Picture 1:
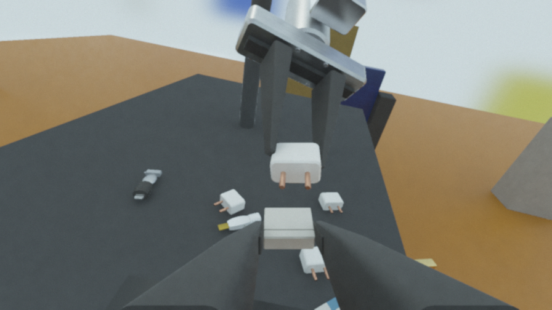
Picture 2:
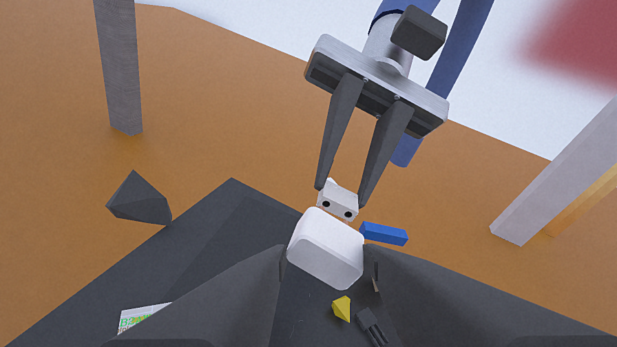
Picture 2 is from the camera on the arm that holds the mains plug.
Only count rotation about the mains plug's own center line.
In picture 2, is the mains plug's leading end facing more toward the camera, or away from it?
away
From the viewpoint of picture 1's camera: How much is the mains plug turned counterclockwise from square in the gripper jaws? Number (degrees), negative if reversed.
30
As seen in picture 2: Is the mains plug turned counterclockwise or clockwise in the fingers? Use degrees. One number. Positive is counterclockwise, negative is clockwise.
-30
